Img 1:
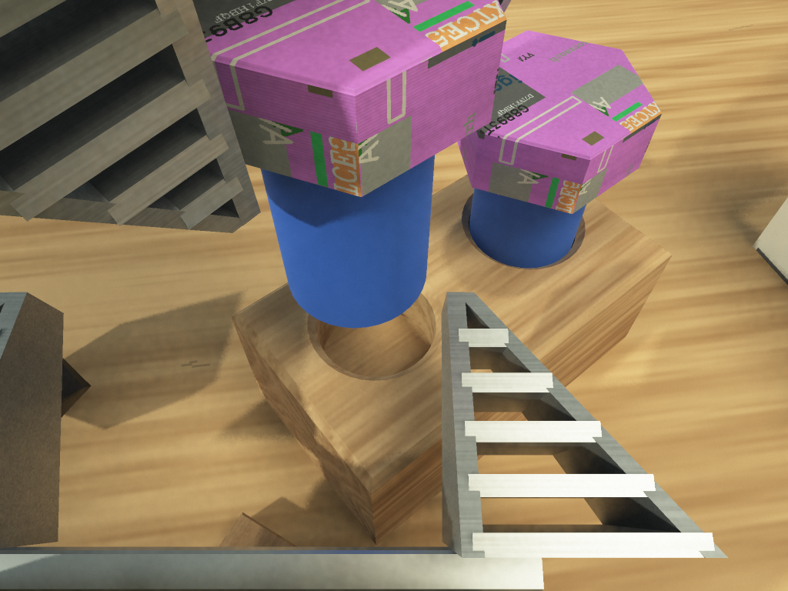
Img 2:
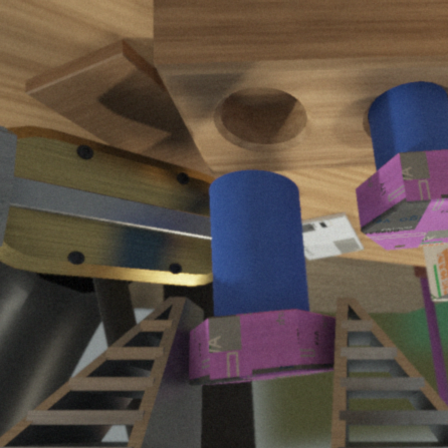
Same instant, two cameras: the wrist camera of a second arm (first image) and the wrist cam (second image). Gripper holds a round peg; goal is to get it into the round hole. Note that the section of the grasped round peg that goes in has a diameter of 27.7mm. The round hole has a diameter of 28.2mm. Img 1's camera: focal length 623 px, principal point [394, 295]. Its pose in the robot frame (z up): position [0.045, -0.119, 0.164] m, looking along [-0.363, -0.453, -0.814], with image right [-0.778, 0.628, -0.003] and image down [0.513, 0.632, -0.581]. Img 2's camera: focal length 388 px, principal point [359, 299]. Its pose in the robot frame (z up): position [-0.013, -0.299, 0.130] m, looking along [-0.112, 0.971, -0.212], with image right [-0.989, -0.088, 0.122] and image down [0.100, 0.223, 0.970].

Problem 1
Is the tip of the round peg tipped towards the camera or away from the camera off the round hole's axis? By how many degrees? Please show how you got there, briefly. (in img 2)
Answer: If it were straight, the round peg would be seen about 62° from end-on
It's seen about 62° from end-on
Its back end leans 62 - 62 = 0°
Final answer: 0°
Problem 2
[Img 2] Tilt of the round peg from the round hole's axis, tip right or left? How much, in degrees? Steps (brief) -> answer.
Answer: Tip at [255, 193]
50 mm back along its center line: [265, 348]
If it were straight, that would be at [266, 348]
The difference has a component of 1.2 px left
At about 3.51 px/mm, that's 1.2 / 3.51 = 0.3 mm
Its back end leans asin(0.3 / 50) = 0° that way
Final answer: 0°
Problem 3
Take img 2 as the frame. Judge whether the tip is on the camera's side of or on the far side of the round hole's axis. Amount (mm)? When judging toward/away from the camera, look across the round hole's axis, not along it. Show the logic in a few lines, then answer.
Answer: Img 2: tip at [255, 193], round hole at [265, 123]
Img 1: tip at [357, 268], round hole at [376, 319]
Let g be the gap along the axis, d the offset away from img 2's camera, and s the offset to the right in img 2
s ≈ -4.7 mm
In img 2 it looks 20.3 mm out along the axis: 0.8 g + 0.61 d + 0.01 s = 20.3
In img 1 it looks 10.2 mm out along the axis: 0.55 g - 0.73 d + 0.41 s = 10.2
Solving: g = 24.2 mm, d = 1.6 mm
Final answer: Far side, 1.6 mm
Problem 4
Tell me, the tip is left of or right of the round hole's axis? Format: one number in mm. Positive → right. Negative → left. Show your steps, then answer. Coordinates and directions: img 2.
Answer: Tip at [255, 193], round hole at [265, 123]
Gap along the axis ≈ 24.3 mm
Pushed straight in, it lands at [250, 126]
Its miss has a component of 14.6 px left
Scale that way ≈ 3.1 px/mm
Offset = 14.6 / 3.1 = 4.7 mm
Final answer: -4.7
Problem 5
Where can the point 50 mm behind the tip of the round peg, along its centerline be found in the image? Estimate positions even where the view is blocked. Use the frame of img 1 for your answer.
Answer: [338, 41]
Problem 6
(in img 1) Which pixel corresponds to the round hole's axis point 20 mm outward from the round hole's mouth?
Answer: [373, 266]
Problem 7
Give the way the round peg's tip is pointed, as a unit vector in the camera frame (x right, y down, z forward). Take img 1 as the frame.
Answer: [0.00, 0.57, 0.82]
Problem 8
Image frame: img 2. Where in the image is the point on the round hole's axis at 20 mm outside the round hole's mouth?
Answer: [269, 178]
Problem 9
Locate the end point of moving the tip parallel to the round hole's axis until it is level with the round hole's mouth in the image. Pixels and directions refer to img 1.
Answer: [362, 333]
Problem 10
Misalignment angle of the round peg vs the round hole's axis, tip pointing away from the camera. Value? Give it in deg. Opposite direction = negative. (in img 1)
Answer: 1
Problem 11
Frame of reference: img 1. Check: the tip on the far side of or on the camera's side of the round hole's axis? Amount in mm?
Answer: Camera's side, 3.7 mm
